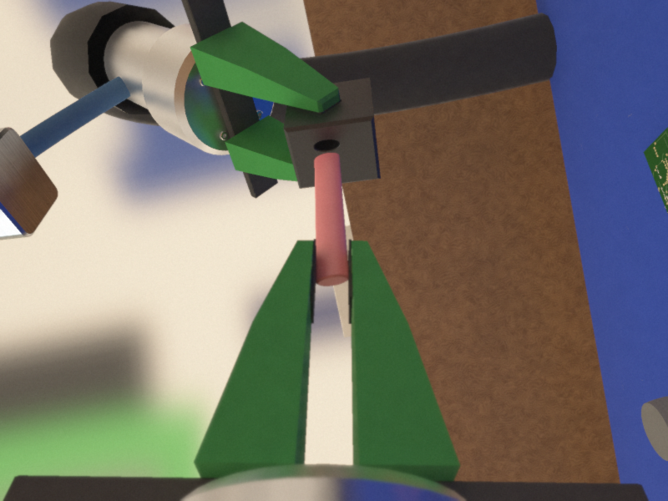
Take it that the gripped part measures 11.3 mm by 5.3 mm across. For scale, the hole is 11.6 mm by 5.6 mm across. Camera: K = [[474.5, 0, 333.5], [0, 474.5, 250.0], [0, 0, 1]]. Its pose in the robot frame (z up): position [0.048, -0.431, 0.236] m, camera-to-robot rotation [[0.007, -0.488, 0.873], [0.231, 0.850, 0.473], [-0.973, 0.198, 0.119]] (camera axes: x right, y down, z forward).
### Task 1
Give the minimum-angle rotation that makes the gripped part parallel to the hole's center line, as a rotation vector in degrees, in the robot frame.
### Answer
[1, 2, 0]
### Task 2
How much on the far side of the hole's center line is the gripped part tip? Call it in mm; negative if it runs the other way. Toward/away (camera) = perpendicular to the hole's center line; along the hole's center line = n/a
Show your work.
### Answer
Tip at [326, 157], hole at [326, 145]
Gap along the axis ≈ 7.0 mm
Pushed straight in, it lands at [327, 148]
Its miss has a component of 3.2 px further from the camera
Scale that way ≈ 1.91 px/mm
Offset = 3.2 / 1.91 = 1.7 mm
Answer: 1.7
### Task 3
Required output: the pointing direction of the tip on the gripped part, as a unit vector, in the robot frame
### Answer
[0.96, -0.26, -0.02]
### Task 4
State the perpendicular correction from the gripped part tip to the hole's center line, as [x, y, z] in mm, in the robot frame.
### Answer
[-0.4, -1.6, -0.3]
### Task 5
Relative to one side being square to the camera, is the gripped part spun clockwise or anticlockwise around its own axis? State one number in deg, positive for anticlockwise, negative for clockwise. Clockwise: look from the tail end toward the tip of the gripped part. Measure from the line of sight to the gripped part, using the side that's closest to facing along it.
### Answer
11
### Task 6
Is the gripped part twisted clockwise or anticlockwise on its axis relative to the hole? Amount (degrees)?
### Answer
4° anticlockwise
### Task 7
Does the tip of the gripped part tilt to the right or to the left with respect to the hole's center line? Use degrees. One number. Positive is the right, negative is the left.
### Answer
-2
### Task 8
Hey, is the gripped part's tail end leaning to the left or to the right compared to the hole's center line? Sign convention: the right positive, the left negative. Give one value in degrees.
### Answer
2
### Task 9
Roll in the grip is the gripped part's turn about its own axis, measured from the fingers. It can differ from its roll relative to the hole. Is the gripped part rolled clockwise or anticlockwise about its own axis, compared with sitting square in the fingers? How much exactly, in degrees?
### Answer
13° anticlockwise
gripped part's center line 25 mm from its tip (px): [328, 192]
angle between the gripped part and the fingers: 3°
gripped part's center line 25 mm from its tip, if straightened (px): [325, 192]
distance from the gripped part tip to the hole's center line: 1.7 mm
